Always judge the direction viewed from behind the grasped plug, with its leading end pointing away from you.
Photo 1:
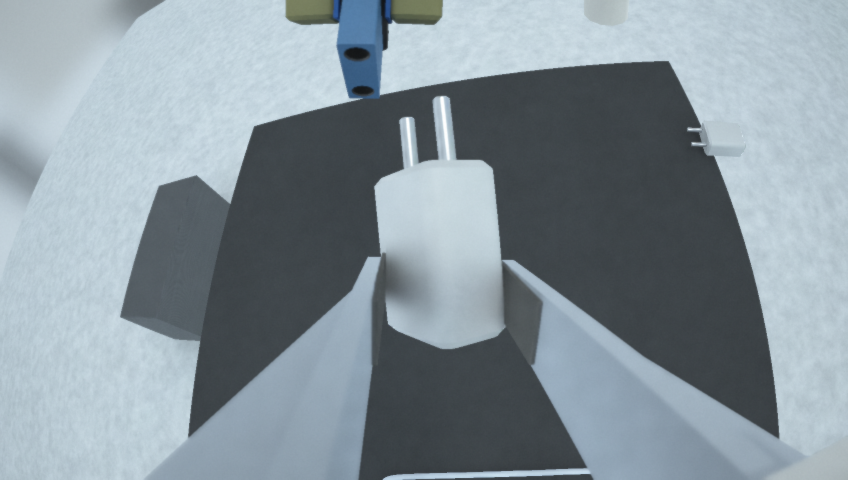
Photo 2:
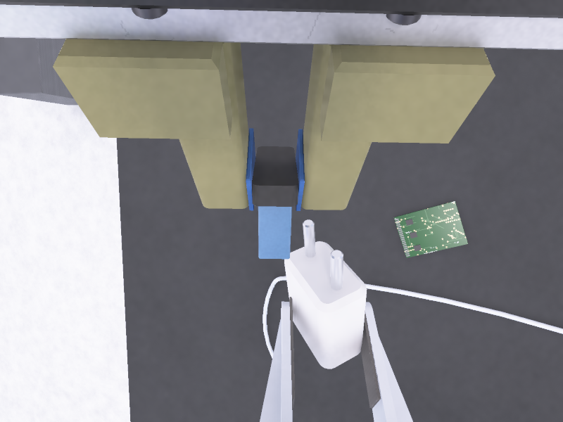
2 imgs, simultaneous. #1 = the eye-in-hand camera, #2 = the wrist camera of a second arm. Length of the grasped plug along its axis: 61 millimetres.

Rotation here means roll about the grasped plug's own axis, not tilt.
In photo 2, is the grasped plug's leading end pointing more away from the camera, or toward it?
toward
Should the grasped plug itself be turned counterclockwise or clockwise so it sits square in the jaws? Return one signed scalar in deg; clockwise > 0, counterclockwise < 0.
-26
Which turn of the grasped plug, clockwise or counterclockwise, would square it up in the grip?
counterclockwise
